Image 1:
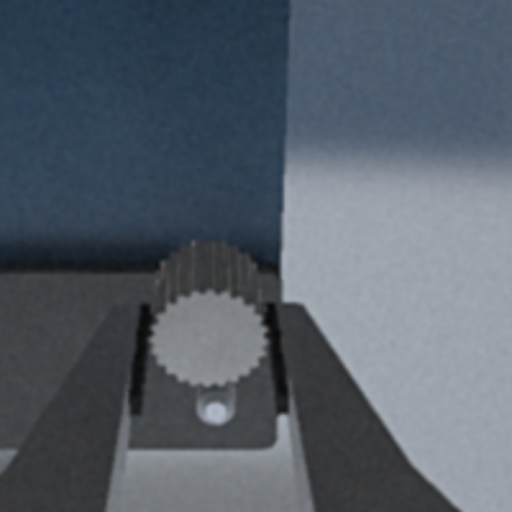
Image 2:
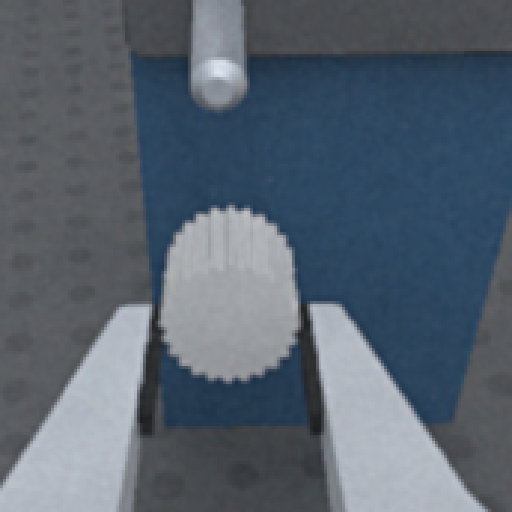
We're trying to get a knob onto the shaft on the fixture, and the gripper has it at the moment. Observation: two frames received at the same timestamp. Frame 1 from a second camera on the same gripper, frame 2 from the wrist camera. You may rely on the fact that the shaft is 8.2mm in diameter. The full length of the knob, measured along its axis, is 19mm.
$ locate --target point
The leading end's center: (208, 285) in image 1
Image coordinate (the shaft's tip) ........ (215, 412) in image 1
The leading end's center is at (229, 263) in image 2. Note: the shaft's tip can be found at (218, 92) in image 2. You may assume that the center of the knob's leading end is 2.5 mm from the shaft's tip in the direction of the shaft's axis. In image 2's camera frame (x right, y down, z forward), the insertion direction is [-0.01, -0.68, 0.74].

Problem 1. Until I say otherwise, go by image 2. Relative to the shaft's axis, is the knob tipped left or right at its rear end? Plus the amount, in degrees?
0 degrees

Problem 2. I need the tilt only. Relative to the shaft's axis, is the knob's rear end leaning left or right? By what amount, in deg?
0 degrees

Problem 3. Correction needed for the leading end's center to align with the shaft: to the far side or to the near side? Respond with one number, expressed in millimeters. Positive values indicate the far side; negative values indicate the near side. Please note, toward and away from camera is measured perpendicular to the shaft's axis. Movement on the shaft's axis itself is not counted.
-29.5

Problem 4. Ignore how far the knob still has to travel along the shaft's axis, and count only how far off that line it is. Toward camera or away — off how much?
29.5 mm away from the camera.

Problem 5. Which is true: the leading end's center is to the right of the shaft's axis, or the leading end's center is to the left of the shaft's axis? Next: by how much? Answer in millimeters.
right, 1.2 mm

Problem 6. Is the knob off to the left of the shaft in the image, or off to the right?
It's off to the right.

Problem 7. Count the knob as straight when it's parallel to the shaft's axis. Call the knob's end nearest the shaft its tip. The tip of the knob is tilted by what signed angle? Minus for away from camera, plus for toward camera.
-10°

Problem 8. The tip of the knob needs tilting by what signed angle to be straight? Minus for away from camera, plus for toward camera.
+10°
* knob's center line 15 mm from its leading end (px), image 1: (208, 329)
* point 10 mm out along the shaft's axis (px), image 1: (215, 437)
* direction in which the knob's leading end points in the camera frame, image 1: [0.00, -0.53, 0.85]
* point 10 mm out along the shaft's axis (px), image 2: (218, 128)
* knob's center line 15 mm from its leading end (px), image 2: (229, 312)
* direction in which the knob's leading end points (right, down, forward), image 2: [0.00, -0.53, 0.85]
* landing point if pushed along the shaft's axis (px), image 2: (229, 253)
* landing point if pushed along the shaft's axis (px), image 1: (208, 281)

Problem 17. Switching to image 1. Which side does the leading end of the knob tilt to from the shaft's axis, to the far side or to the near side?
near side

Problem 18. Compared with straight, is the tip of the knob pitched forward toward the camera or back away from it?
The tip is pitched forward toward the camera.
